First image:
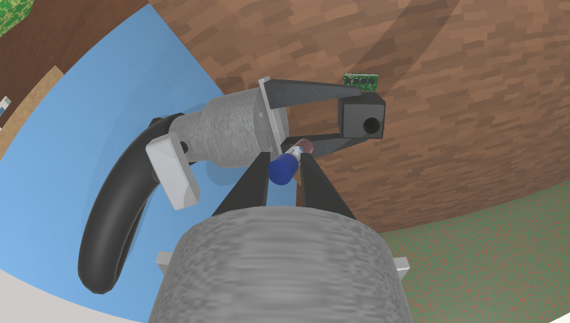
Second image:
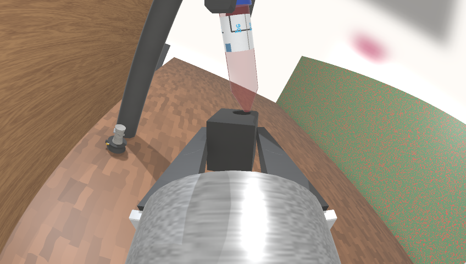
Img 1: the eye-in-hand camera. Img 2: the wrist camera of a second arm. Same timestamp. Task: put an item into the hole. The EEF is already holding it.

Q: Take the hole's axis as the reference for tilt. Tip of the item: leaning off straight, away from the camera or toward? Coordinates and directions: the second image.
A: Away
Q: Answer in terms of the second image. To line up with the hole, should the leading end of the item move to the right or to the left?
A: Left
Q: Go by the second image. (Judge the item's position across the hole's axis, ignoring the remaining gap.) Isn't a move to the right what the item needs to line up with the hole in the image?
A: No
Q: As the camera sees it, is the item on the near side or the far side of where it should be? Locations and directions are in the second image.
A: the near side
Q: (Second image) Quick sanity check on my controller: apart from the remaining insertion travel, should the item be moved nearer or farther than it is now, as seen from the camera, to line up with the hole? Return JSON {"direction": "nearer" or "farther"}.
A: {"direction": "farther"}
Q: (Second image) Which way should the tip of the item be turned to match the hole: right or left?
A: Left
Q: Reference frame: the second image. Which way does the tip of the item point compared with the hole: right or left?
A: Right
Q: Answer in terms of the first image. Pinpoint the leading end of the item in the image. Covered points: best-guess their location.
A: (309, 142)
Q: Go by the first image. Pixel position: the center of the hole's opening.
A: (371, 125)
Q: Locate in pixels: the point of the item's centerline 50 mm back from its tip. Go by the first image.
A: (286, 165)
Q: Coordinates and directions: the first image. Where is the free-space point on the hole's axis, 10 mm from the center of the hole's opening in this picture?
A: (374, 130)
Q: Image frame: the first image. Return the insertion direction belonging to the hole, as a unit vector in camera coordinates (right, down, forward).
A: [0.12, -0.48, 0.87]
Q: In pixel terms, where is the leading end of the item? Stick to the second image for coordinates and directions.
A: (247, 110)
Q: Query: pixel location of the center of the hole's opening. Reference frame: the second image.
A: (241, 112)
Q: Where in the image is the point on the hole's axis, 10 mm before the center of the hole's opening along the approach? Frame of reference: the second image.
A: (242, 99)
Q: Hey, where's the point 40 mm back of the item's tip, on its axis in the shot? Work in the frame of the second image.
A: (236, 27)
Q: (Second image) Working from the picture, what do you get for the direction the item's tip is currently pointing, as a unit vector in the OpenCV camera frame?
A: [0.14, 0.85, 0.52]
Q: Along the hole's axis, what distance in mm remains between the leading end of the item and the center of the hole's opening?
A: 13.5 mm
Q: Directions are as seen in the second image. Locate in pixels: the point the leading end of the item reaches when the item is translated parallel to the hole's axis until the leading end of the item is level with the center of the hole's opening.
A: (245, 136)
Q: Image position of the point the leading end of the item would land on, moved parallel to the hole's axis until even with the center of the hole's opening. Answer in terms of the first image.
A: (309, 136)
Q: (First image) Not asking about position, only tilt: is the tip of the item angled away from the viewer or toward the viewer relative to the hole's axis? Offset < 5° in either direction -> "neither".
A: Away
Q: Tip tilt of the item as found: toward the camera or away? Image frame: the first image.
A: As found, the tip is tilted 11° away from the camera.
